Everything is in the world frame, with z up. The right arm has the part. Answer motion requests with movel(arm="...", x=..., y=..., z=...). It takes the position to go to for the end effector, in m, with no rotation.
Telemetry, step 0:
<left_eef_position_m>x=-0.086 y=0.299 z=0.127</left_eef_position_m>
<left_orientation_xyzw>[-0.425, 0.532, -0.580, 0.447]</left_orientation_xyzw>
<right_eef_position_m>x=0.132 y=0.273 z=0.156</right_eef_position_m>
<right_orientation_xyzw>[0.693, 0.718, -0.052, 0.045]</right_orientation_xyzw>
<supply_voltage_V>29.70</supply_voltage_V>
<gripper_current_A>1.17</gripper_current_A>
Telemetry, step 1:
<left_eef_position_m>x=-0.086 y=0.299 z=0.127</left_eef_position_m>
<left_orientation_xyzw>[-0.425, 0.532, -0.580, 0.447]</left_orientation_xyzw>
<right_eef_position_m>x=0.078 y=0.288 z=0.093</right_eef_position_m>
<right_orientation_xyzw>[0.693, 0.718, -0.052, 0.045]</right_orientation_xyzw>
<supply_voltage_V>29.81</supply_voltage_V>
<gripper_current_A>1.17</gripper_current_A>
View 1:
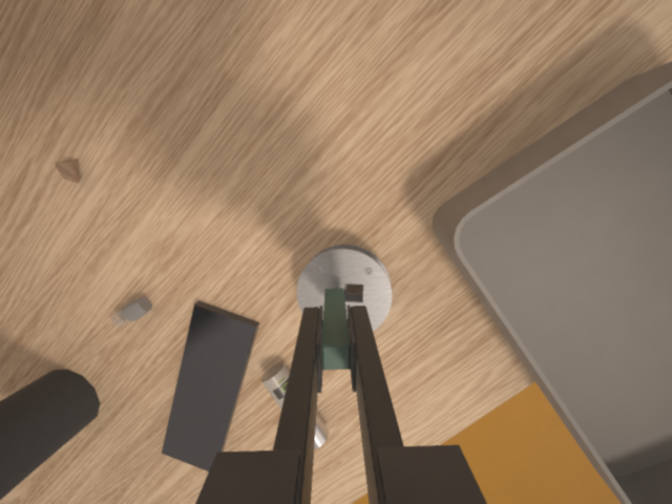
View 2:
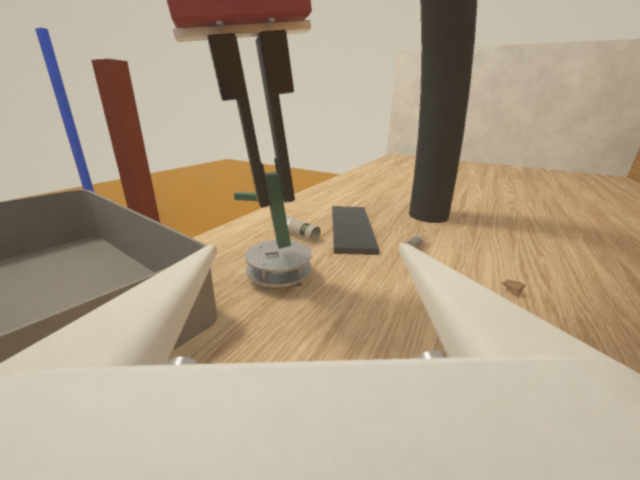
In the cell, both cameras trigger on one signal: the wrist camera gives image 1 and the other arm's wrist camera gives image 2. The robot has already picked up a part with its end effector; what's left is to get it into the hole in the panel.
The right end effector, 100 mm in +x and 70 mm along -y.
movel(arm="right", x=0.178, y=0.218, z=0.093)
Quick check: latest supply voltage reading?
29.81 V
